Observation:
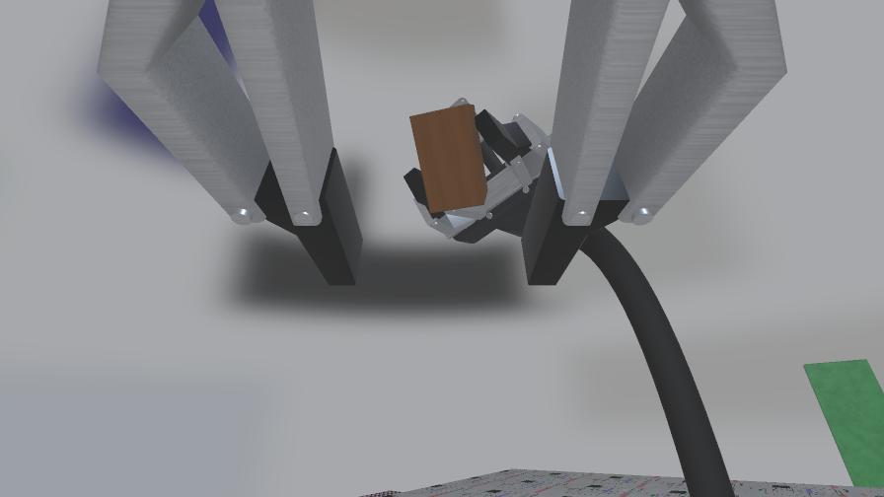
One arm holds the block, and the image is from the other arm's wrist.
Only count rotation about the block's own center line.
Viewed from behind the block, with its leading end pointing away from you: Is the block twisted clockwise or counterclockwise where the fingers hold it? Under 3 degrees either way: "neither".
counterclockwise
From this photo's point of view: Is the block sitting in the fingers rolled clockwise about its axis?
yes
